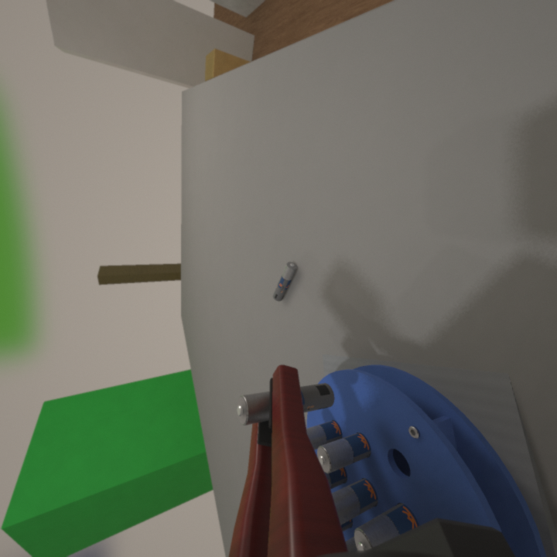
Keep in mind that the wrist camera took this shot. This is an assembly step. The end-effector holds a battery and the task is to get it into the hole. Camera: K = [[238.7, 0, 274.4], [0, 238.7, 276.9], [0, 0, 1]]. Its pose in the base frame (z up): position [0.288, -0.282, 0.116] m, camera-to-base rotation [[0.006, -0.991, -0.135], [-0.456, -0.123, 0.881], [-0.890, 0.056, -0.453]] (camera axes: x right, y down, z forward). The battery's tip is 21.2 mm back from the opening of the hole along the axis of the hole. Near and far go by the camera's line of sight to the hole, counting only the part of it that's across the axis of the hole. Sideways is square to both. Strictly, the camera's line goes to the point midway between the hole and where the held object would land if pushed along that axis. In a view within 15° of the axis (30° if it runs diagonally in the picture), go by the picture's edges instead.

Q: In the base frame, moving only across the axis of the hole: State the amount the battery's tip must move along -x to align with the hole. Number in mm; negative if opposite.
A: 20.7
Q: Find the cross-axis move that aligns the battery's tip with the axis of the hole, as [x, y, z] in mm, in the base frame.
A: [-20.7, -25.3, 2.3]
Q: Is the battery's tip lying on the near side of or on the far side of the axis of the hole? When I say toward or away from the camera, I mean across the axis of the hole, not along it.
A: Far side
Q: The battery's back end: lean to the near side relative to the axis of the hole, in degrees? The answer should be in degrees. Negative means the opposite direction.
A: 5
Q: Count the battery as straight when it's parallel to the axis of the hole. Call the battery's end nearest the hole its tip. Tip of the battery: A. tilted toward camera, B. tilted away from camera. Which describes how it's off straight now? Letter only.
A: B
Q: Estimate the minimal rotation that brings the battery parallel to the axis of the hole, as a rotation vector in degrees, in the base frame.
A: [-3, -5, 0]
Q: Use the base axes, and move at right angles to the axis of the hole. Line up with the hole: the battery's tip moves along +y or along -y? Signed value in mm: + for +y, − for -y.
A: -25.3
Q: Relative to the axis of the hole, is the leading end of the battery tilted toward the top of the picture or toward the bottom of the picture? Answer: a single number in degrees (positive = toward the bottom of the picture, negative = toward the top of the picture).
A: 1
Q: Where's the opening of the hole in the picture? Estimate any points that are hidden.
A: (398, 463)
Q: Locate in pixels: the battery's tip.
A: (327, 394)
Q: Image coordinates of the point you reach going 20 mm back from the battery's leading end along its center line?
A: (292, 401)
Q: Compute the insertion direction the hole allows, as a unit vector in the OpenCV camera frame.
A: [0.90, 0.02, 0.44]
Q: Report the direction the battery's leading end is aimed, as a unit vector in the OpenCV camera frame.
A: [0.87, 0.10, 0.49]
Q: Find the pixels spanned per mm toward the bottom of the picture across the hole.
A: 3.1
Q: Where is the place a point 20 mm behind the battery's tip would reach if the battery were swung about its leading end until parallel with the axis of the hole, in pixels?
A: (291, 403)
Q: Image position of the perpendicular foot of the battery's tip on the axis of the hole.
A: (362, 480)
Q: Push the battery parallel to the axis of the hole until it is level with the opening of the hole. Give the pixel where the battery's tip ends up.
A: (360, 387)
